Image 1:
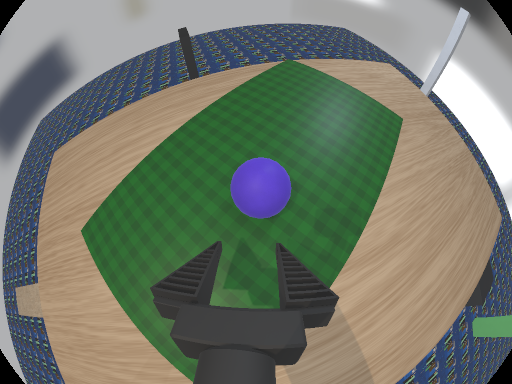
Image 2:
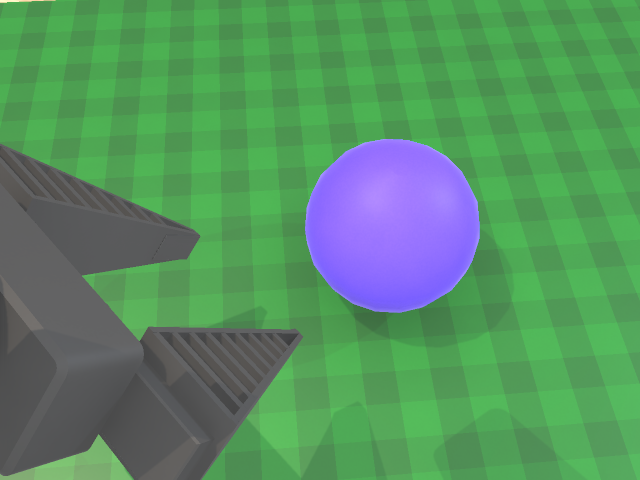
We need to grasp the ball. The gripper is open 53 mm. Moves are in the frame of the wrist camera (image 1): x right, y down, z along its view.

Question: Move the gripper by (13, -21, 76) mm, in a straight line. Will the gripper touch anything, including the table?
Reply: Yes

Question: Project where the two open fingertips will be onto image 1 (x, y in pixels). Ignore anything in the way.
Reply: (240, 215) and (279, 216)

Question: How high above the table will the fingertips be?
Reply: -10 mm

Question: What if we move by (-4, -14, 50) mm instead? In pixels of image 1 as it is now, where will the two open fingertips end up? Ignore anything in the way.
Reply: (225, 223) and (268, 224)

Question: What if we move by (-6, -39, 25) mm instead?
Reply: (219, 204) and (268, 205)

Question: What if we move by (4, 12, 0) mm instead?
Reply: (226, 257) and (279, 258)

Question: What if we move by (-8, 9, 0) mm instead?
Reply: (214, 253) and (267, 256)

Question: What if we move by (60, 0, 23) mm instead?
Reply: (279, 240) and (324, 239)

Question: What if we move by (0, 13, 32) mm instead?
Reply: (227, 248) and (272, 249)
